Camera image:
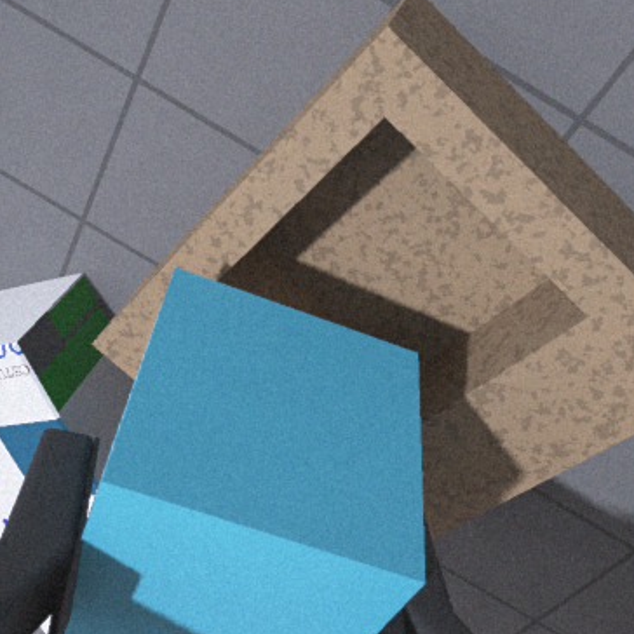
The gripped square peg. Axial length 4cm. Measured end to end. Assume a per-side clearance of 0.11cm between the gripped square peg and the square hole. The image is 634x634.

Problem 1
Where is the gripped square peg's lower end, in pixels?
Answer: (256, 393)

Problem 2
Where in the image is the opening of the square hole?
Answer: (386, 301)

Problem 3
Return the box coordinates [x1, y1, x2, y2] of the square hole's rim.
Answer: [209, 116, 588, 445]

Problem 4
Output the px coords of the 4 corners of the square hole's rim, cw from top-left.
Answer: (209, 288), (384, 116), (588, 316), (387, 445)

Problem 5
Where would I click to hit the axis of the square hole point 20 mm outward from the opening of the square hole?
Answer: (361, 378)

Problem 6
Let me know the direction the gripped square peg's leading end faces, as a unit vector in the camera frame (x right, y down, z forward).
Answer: [0.12, -0.65, 0.75]

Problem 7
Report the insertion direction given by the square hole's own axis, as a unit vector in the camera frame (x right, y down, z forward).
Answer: [0.29, -0.55, 0.79]

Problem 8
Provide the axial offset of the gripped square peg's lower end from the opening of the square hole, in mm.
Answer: 6.9 mm

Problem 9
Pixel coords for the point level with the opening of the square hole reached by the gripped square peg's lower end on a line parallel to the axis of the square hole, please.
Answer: (268, 369)

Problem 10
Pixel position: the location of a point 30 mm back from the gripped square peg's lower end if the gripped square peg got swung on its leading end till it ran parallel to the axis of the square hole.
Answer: (191, 526)

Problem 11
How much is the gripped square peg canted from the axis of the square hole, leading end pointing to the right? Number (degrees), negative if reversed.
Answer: -11

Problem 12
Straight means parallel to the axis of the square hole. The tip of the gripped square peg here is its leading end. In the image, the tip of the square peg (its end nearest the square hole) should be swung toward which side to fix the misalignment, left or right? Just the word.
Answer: right

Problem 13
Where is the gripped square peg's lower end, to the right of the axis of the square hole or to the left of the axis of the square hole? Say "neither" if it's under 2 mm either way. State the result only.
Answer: left

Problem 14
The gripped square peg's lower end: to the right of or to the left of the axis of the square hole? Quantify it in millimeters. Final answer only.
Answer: left, 13.5 mm

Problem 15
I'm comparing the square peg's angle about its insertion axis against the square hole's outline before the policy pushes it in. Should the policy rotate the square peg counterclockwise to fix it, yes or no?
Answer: No.

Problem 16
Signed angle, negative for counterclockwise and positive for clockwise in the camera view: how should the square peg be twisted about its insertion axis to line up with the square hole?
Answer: 19°

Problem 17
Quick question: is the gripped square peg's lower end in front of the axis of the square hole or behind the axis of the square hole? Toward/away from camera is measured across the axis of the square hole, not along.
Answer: behind

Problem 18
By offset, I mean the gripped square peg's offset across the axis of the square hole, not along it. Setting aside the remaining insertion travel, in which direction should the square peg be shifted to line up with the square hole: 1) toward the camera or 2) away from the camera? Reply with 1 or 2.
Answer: 1

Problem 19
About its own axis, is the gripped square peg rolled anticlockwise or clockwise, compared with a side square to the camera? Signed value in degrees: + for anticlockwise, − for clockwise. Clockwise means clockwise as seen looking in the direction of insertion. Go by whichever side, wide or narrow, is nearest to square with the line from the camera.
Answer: -12

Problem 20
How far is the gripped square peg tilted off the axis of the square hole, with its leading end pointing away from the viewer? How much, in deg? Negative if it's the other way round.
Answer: -4

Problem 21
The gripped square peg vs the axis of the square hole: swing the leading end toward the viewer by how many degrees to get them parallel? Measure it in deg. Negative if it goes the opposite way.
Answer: -4

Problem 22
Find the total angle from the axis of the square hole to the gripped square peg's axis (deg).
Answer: 12°
